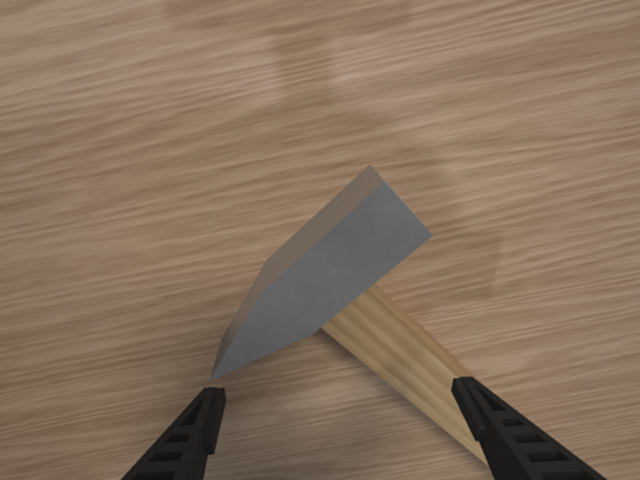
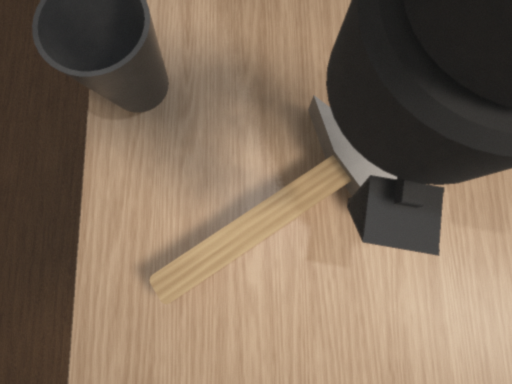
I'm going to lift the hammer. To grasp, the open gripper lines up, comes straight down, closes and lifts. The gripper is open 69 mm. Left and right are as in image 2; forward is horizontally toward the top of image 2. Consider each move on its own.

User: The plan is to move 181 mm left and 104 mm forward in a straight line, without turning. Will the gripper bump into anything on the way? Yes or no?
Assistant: Yes

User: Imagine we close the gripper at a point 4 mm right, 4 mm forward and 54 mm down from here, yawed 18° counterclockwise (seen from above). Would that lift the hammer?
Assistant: No.

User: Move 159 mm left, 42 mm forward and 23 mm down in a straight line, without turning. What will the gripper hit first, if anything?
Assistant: The cup
